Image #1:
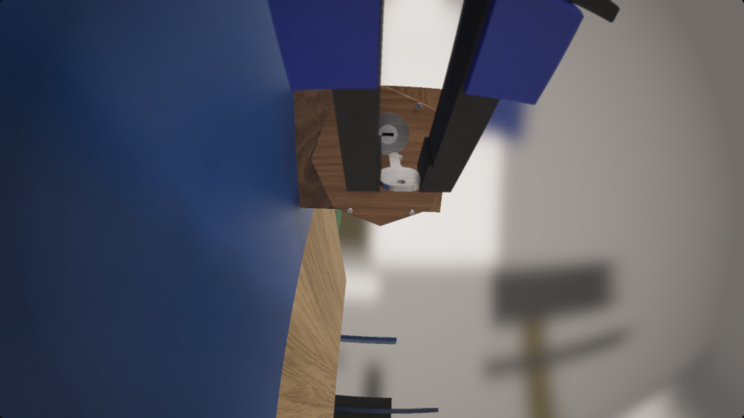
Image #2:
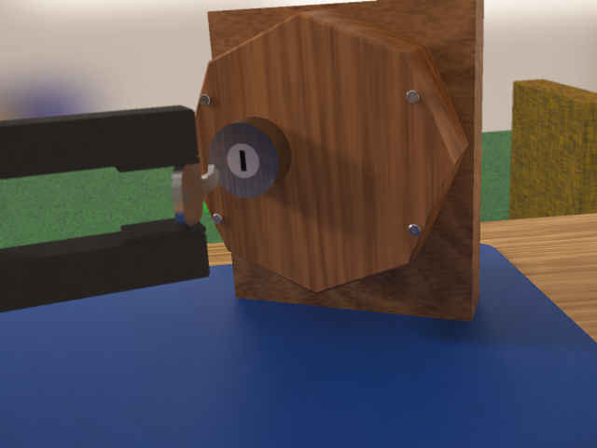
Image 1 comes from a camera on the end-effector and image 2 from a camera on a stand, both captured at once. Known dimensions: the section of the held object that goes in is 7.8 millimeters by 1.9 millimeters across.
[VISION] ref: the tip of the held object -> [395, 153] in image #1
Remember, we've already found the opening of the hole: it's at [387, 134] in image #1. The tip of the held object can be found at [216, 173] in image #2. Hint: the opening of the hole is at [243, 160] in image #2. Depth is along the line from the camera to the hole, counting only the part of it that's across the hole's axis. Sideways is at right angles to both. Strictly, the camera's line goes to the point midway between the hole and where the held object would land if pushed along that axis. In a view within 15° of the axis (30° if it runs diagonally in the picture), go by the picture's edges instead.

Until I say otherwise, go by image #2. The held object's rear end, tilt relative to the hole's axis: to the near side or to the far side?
near side

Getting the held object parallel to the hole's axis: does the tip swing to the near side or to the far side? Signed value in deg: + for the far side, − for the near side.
-11.6

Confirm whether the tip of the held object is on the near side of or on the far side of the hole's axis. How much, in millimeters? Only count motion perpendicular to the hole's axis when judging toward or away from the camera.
8 mm to the near side

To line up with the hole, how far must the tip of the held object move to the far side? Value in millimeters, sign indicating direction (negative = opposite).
8
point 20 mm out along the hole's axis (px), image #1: [388, 138]
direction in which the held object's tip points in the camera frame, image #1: [0.00, -0.57, 0.82]
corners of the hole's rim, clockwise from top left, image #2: [239, 150], [244, 150], [246, 171], [241, 171]
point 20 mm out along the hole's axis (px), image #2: [219, 173]
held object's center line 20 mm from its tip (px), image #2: [198, 185]
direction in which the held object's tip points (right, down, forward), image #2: [0.17, -0.27, 0.95]
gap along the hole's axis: 35 mm
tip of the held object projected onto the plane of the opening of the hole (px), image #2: [258, 151]
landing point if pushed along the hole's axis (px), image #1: [393, 144]
